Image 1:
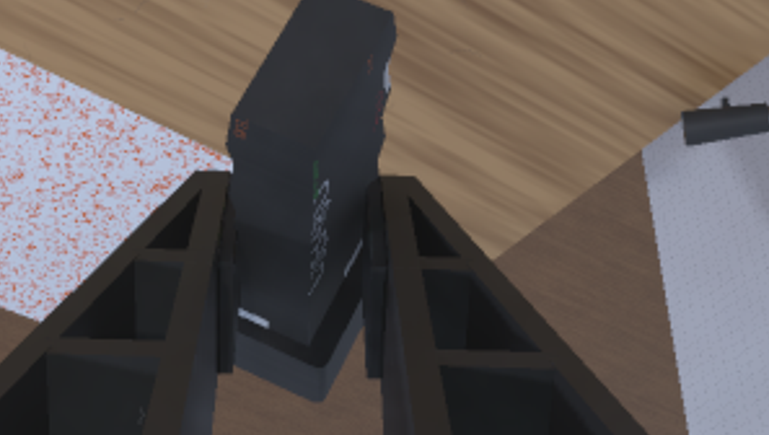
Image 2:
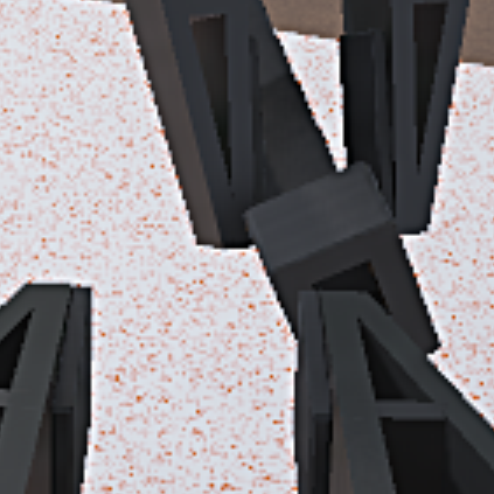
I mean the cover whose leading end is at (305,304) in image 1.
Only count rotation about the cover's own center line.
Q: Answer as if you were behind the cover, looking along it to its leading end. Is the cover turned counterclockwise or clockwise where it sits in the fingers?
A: Clockwise
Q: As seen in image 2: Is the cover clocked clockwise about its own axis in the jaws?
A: No
